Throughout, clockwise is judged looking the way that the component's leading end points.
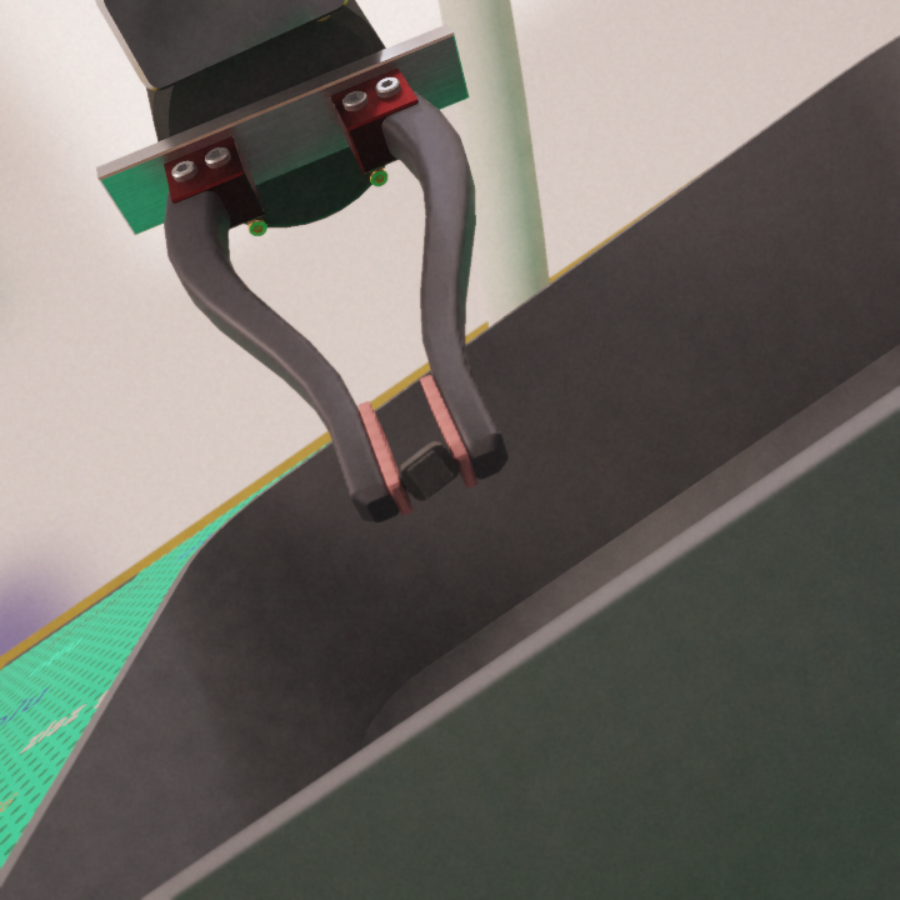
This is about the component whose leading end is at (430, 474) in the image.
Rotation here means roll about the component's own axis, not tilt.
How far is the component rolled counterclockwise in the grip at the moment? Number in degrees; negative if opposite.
-14
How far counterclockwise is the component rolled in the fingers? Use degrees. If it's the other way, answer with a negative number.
-14
